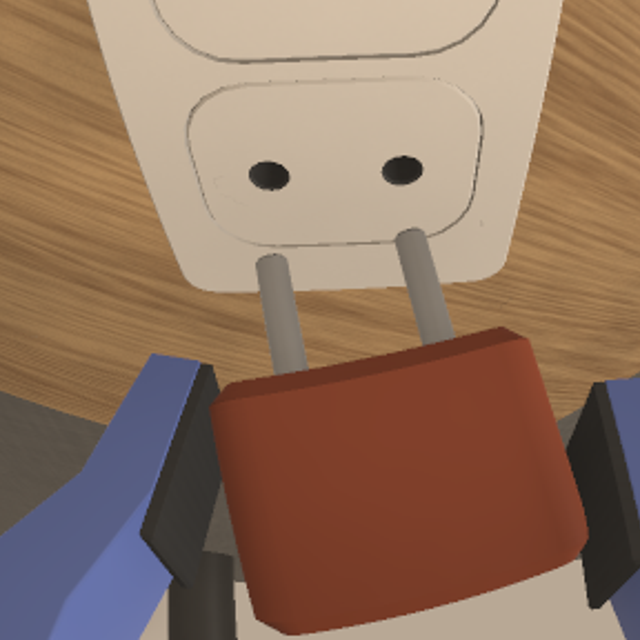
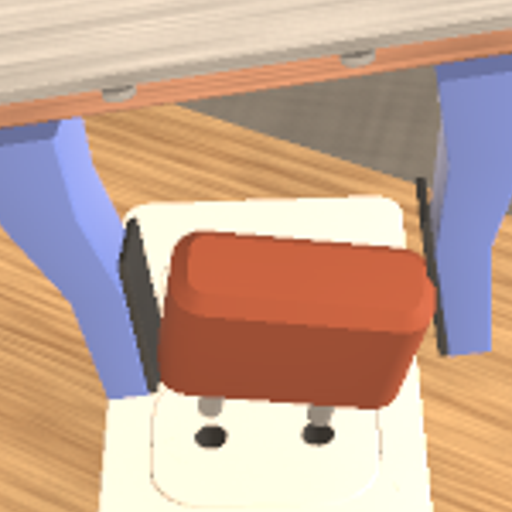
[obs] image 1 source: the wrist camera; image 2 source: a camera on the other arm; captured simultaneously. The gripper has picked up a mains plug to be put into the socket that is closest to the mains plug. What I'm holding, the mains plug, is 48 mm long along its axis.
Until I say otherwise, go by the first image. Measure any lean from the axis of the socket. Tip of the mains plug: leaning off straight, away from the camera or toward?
Toward
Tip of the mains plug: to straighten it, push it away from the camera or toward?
Away
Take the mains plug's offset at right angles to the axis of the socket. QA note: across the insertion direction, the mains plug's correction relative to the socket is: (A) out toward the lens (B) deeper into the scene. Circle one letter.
A
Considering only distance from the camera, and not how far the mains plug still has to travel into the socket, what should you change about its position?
Move it closer to the camera
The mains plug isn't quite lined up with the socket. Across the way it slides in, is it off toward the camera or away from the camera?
away
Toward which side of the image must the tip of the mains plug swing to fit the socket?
Right
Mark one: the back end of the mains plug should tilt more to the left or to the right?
left
